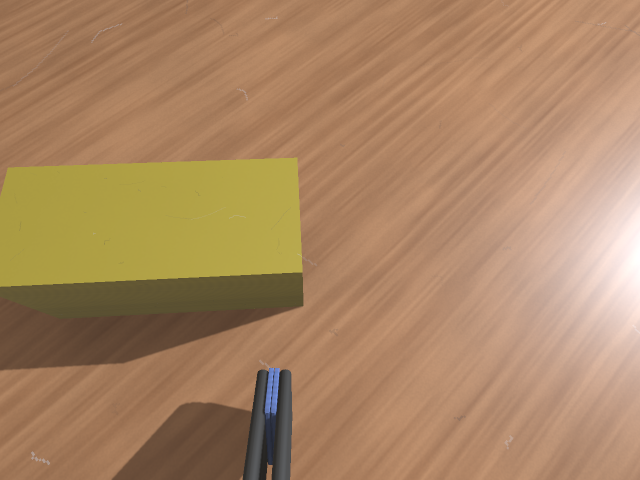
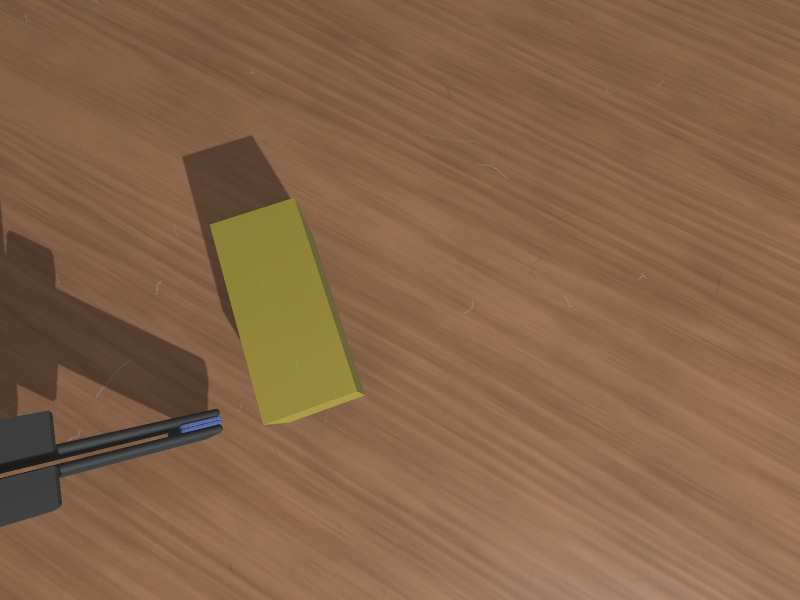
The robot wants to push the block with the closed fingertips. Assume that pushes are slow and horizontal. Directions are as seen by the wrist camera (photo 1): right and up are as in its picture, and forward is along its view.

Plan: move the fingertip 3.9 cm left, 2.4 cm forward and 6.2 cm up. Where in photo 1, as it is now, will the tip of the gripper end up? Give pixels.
[180, 206]

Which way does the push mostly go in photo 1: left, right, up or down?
up

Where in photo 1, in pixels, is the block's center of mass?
[170, 243]

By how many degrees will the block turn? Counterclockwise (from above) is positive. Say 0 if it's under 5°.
43

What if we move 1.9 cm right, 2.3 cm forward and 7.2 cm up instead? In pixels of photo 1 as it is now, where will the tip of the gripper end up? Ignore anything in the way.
[333, 180]
